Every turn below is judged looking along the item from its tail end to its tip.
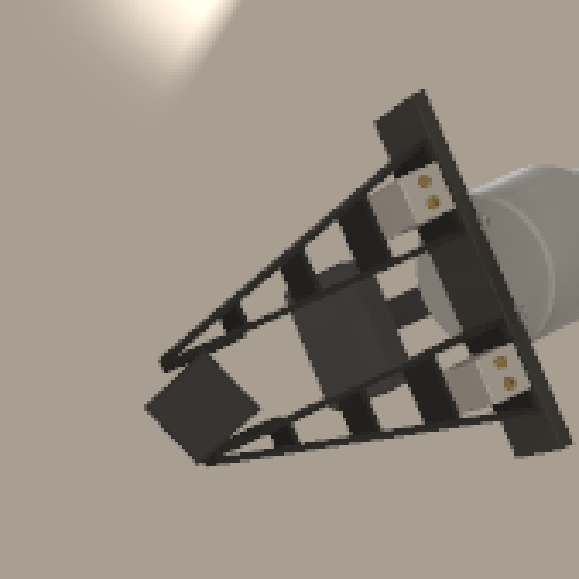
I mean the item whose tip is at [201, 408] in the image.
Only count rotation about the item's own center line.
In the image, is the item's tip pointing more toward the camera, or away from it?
Toward

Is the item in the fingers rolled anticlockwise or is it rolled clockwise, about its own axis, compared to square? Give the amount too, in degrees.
19° clockwise
